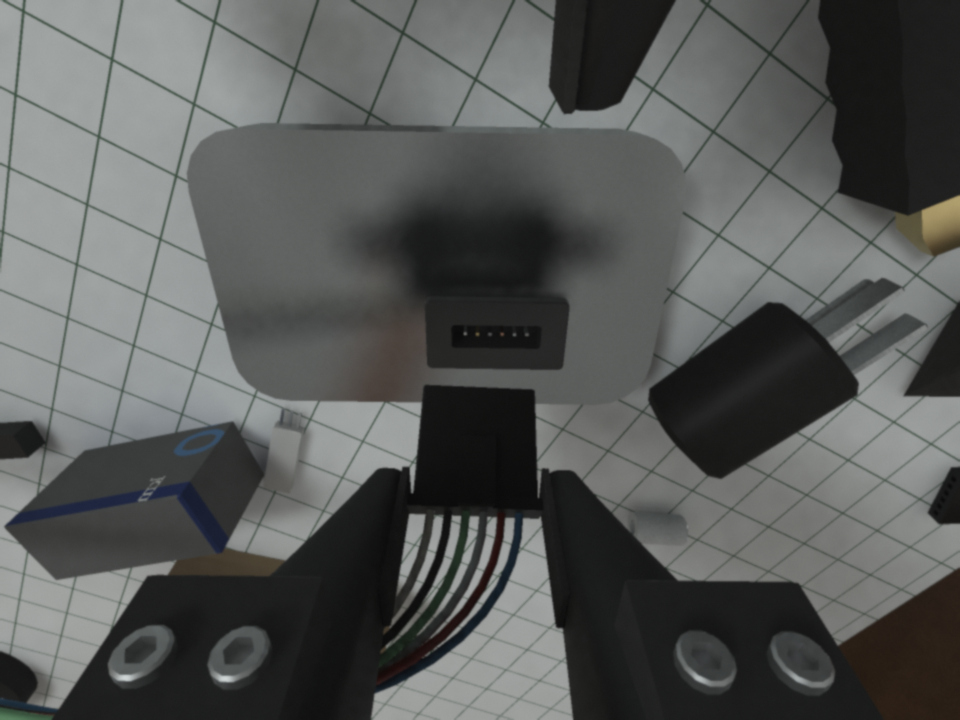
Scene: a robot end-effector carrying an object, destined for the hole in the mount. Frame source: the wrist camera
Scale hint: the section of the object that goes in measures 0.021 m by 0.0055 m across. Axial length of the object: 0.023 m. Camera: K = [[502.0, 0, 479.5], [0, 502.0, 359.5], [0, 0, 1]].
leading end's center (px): [478, 392]
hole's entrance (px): [496, 337]
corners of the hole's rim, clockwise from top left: [451, 325], [542, 326], [540, 348], [451, 347]
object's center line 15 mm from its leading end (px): [476, 468]
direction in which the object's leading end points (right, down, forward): [0.03, -0.86, 0.51]
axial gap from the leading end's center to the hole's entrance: 27.1 mm
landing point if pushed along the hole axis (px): [479, 330]
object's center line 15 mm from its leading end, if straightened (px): [478, 442]
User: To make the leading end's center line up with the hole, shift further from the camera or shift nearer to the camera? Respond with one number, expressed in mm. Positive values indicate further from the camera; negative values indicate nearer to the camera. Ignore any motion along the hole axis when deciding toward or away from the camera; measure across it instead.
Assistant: +1.9
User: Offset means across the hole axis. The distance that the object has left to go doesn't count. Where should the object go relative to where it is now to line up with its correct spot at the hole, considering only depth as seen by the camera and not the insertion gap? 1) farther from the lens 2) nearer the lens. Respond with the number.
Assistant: 1
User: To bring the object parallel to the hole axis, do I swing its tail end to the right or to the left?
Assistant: right
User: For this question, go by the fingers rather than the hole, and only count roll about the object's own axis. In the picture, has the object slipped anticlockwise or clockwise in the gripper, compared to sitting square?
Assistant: clockwise
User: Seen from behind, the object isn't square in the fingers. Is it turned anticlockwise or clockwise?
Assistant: clockwise
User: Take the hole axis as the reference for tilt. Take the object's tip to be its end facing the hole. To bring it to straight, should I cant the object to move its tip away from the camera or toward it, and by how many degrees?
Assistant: Tip away from the camera, 30°
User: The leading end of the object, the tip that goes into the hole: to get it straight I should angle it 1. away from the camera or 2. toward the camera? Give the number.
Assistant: 1
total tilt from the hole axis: 30 degrees
